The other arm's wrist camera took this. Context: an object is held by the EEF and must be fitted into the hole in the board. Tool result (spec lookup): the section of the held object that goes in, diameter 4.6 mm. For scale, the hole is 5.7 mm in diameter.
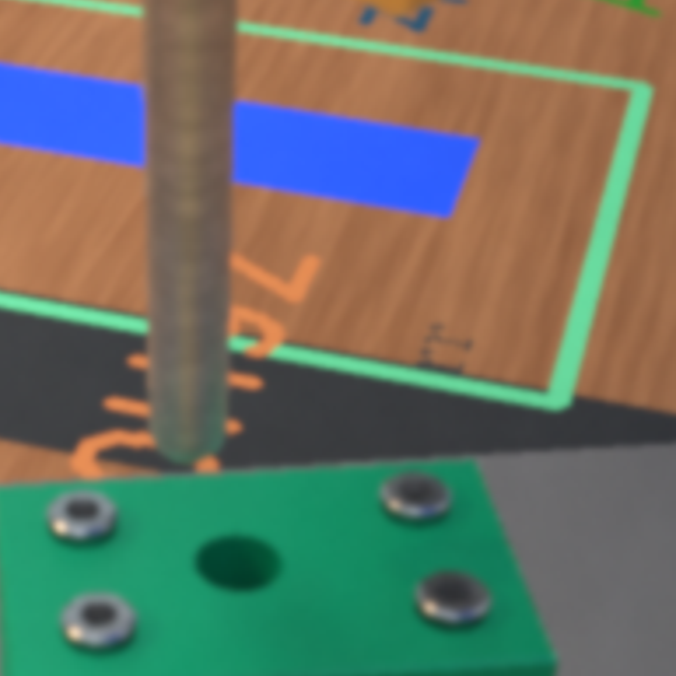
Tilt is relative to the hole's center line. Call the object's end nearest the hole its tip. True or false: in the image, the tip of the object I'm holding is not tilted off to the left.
True

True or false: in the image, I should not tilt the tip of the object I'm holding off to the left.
False

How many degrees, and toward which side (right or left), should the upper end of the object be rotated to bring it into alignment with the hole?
2° to the right

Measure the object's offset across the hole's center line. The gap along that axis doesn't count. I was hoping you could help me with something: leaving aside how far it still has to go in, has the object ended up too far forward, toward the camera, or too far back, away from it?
forward

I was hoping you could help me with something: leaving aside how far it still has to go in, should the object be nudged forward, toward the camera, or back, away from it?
back

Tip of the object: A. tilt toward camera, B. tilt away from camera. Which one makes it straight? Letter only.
A

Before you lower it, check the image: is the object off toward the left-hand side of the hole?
Yes
